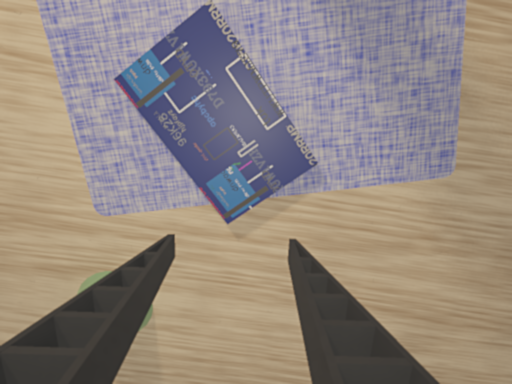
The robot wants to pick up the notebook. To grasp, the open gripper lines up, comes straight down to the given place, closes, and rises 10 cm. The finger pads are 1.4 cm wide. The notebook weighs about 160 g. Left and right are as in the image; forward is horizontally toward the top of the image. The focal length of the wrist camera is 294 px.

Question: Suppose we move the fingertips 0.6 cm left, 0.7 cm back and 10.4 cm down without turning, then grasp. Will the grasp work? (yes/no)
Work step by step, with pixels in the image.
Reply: Open fingertips: (198, 203) and (269, 206)
Their height above the table: 0.6 cm
Way in: clear.
The fingers overlap it by 0.7 cm from their tips.
They meet a corner or a slope.
That's too steep for friction to hold.
Answer: no
